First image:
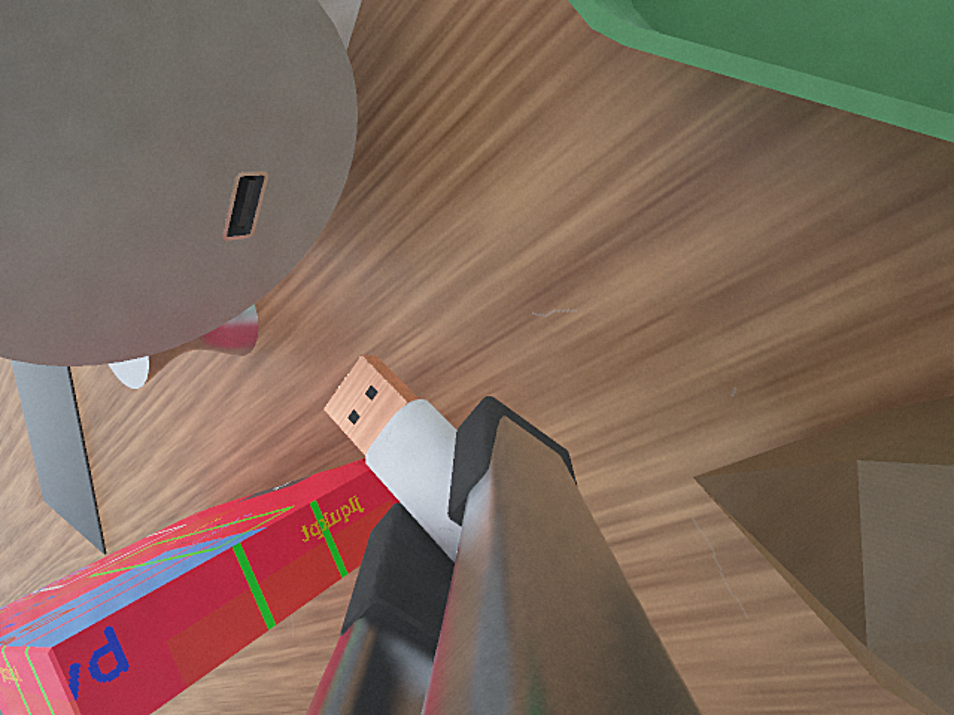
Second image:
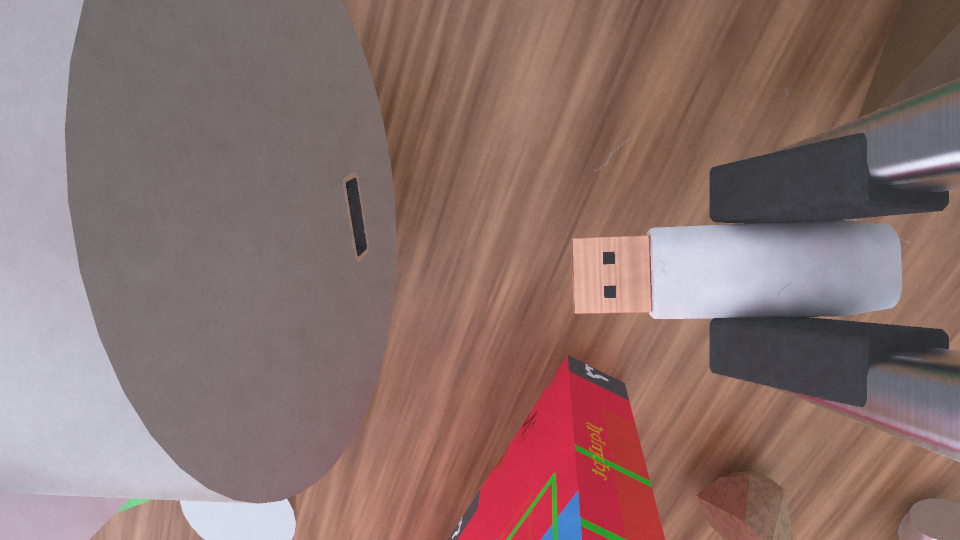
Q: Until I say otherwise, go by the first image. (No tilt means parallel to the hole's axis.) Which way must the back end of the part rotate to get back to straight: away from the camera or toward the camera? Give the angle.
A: Away from the camera, 2°
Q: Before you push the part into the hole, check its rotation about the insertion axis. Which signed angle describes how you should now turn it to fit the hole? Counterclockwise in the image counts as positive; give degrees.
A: +20°
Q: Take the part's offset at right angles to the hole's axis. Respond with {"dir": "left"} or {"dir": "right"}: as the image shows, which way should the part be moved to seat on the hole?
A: {"dir": "right"}
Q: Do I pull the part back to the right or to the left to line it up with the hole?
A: right
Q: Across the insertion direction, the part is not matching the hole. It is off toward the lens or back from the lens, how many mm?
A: Back from the lens, 7.4 mm.
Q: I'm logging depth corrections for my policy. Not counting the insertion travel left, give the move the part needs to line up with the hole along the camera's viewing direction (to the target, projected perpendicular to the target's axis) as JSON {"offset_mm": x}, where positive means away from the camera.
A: {"offset_mm": -7.4}
